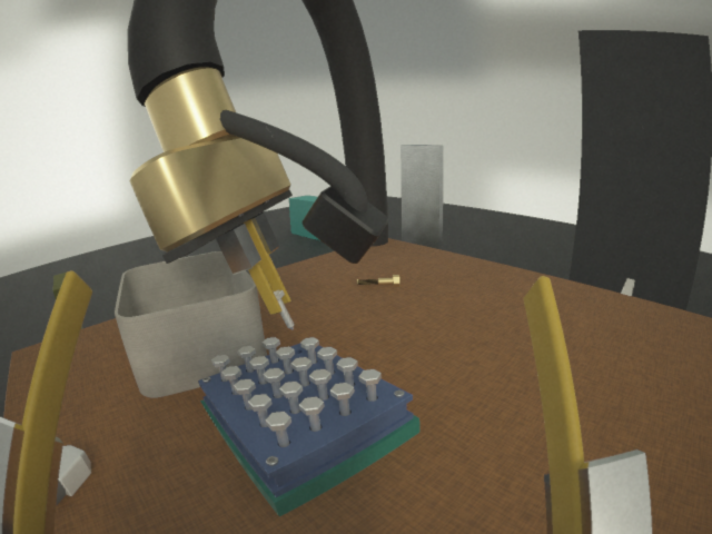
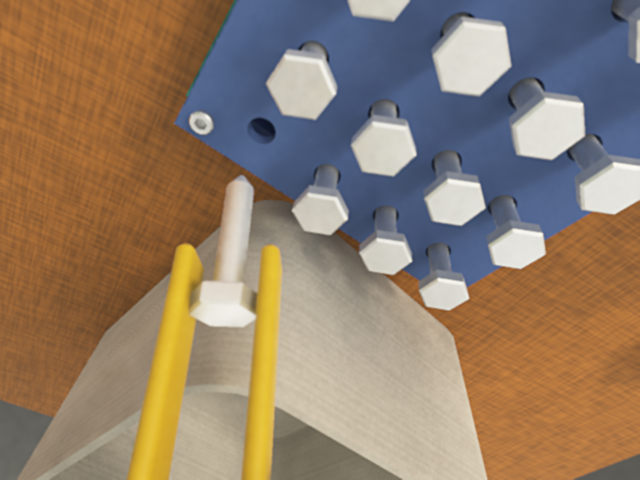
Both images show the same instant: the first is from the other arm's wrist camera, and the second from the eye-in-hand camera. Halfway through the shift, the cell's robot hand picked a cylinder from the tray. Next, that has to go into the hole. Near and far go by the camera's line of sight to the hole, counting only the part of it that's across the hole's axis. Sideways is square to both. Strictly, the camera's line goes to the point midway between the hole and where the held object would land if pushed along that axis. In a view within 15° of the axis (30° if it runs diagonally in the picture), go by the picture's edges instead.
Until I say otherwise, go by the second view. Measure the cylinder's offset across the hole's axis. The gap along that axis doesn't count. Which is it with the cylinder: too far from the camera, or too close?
Too far from the camera, 0.8 mm.

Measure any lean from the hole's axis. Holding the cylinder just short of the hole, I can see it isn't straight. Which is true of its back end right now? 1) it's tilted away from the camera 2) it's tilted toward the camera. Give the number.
1

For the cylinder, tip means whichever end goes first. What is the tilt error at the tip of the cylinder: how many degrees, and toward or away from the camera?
11° toward the camera

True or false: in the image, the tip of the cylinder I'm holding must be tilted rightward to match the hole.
True
